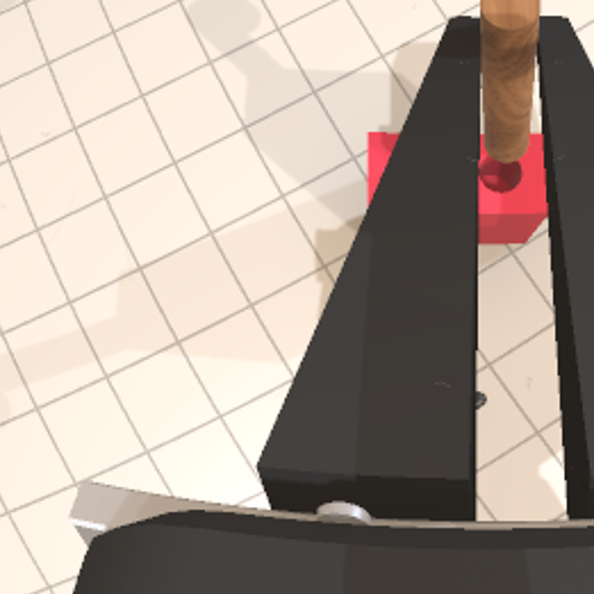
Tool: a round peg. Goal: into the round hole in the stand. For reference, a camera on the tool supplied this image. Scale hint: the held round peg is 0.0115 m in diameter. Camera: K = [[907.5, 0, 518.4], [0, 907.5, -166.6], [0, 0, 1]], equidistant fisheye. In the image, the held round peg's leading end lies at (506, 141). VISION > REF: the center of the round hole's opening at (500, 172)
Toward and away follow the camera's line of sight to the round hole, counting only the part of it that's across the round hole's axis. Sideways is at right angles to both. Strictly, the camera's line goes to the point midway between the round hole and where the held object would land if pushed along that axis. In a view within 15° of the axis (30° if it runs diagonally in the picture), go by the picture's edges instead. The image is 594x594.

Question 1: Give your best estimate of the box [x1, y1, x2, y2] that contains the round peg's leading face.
[484, 121, 528, 162]
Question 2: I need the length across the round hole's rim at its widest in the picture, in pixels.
43 px
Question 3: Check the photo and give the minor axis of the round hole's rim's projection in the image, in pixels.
40 px
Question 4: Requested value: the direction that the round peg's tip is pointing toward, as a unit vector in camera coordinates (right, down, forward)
[-0.02, 0.66, 0.75]
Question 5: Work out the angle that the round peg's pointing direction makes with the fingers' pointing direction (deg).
58°
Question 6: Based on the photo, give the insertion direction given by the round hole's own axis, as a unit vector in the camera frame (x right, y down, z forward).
[-0.13, 0.58, 0.80]
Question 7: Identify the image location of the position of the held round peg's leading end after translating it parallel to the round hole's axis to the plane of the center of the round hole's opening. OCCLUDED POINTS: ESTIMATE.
(489, 182)
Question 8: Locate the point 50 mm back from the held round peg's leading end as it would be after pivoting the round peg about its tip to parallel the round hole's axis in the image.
(534, 74)
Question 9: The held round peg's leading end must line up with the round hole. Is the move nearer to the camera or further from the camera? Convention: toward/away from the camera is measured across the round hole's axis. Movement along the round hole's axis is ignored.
further
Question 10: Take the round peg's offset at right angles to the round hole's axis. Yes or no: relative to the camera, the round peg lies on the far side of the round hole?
No
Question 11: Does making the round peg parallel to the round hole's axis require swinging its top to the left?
no
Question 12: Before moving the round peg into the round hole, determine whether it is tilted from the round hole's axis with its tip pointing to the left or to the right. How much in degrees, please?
right, 8°
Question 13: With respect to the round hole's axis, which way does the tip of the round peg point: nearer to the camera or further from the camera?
nearer
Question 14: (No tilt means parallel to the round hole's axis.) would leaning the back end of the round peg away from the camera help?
no
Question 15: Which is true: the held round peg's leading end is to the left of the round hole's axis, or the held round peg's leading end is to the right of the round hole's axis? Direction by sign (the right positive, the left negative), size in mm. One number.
-2
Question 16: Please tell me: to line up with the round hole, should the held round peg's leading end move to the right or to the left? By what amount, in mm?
right, 2 mm
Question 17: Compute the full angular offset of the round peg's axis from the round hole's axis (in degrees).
8°
